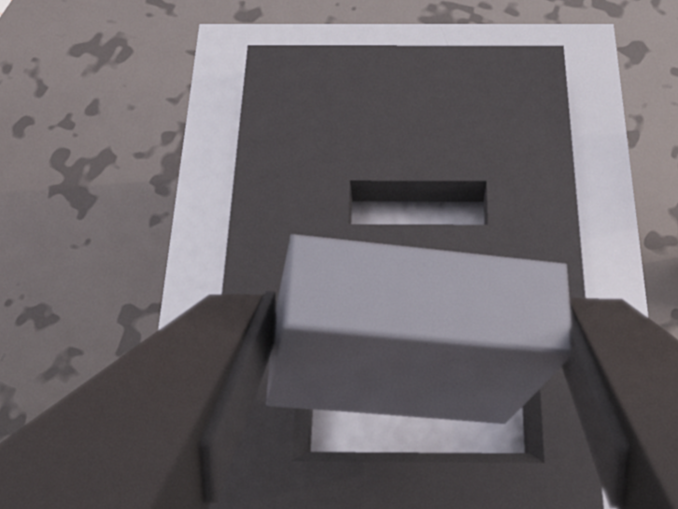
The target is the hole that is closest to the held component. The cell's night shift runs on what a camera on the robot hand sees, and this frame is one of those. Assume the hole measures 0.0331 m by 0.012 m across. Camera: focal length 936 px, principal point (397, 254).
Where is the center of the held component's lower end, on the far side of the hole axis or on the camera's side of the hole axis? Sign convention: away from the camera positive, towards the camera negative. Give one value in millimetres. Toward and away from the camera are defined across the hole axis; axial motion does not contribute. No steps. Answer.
0.2
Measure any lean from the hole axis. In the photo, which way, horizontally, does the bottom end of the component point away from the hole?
Left
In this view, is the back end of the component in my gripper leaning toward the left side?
No
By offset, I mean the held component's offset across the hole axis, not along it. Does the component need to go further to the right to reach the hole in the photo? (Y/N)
Y
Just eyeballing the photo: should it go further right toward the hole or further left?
It should go further right.
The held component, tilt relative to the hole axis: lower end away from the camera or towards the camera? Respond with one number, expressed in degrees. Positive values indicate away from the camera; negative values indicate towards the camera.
-1
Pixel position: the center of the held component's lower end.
(388, 375)
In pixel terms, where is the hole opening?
(417, 409)
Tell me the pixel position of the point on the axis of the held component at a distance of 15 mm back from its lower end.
(411, 333)
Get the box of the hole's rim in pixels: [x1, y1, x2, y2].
[305, 370, 530, 449]
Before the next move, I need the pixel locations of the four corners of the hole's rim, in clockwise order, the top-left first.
(310, 370), (526, 371), (530, 449), (305, 447)
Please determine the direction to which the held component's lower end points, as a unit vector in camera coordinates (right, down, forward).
[-0.19, 0.46, 0.87]
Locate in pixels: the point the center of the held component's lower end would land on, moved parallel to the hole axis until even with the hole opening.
(390, 408)
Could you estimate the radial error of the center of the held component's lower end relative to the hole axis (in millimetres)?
4.1
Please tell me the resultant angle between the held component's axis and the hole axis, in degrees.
12
